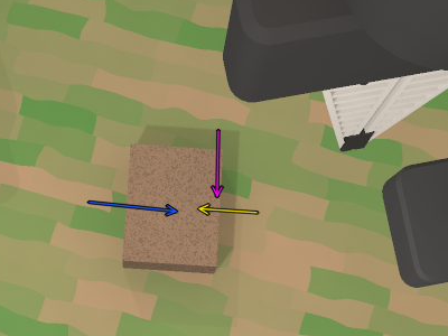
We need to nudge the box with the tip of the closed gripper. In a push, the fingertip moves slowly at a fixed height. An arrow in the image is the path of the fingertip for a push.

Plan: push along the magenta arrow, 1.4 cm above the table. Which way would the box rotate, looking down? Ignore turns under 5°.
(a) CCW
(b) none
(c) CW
c
